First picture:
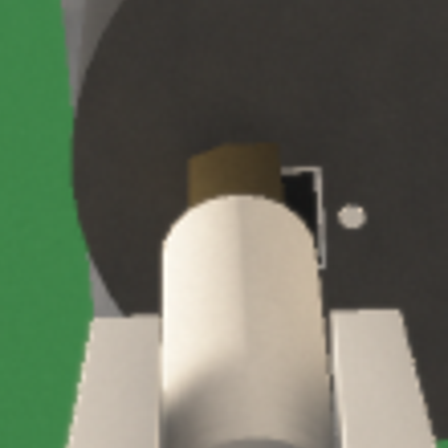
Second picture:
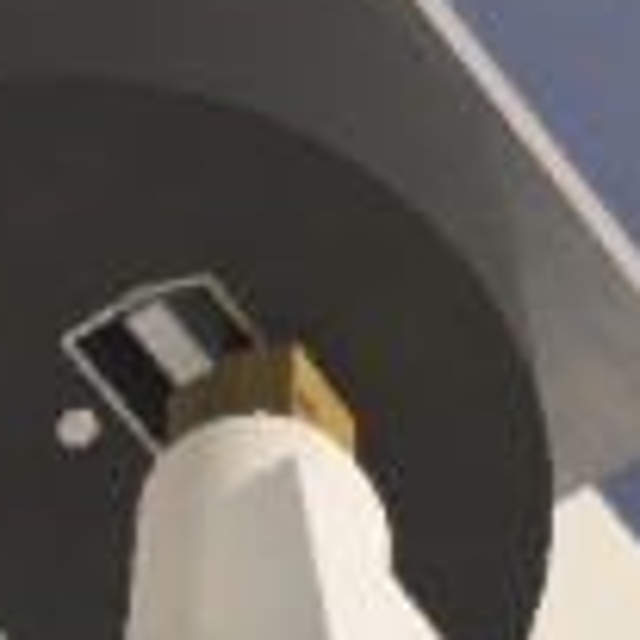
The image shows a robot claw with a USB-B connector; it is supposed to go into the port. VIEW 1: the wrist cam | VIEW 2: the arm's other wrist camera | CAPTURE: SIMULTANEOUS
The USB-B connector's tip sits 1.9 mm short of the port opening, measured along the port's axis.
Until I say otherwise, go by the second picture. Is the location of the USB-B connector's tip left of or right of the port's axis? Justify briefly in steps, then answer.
Tip at (267, 412), port at (178, 361)
Gap along the axis ≈ 1.9 mm
Pushed straight in, it lands at (266, 395)
Its miss has a component of 87.2 px right
Scale that way ≈ 18.46 px/mm
Offset = 87.2 / 18.46 = 4.7 mm
So: Right

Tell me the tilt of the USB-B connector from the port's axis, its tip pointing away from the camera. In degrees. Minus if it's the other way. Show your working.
If it were straight, the USB-B connector would be seen about 29° from end-on
It's seen about 28° from end-on
Its back end leans 29 - 28 = 1° toward the camera, so its tip points away from the camera
So: 1

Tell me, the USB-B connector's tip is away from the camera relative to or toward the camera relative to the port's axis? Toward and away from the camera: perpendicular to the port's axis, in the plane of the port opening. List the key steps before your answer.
The second picture: tip at (267, 412), port at (178, 361)
The first picture: tip at (234, 185), port at (269, 220)
Let g be the gap along the axis, d the offset away from the second picture's camera, and s the offset to the right in the second picture
s ≈ 4.7 mm
In the second picture it looks 2.8 mm out along the axis: 0.48 g + 0.88 d - 0.02 s = 2.8
In the first picture it looks -3.0 mm out along the axis: 0.49 g - 0.73 d - 0.48 s = -3.0
Solving: g = 1.9 mm, d = 2.3 mm
So: Away
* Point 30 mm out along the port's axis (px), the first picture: (279, 421)
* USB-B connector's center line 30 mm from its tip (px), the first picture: (247, 399)
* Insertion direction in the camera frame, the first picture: [0.02, -0.42, 0.91]
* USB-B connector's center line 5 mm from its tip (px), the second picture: (265, 457)
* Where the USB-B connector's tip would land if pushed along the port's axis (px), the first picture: (234, 174)

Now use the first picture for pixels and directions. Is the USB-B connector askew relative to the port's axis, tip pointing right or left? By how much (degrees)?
Left, 1°

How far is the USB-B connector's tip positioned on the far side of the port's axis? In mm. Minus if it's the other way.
-4.4

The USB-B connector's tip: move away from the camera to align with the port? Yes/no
Yes
